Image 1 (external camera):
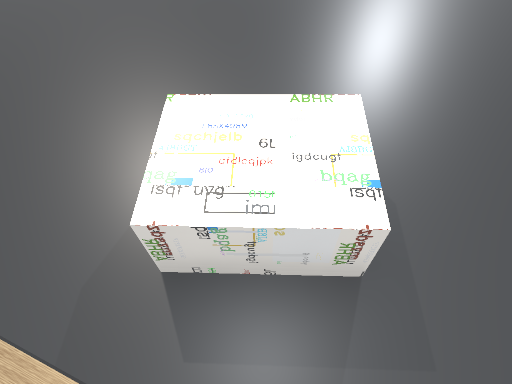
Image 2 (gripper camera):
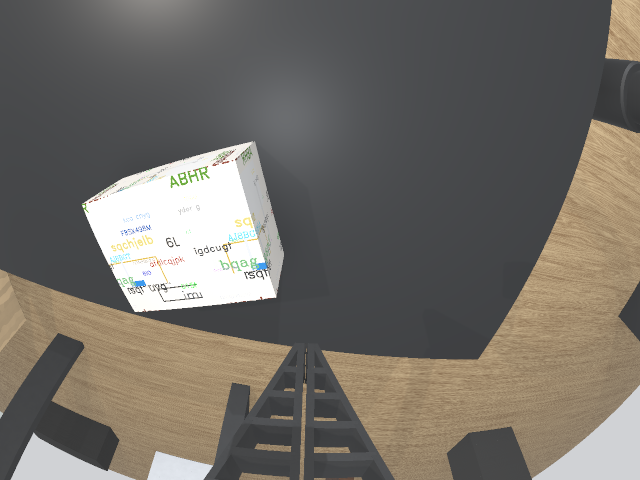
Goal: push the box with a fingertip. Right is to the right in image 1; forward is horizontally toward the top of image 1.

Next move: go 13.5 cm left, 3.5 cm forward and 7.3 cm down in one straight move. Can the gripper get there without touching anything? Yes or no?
Yes
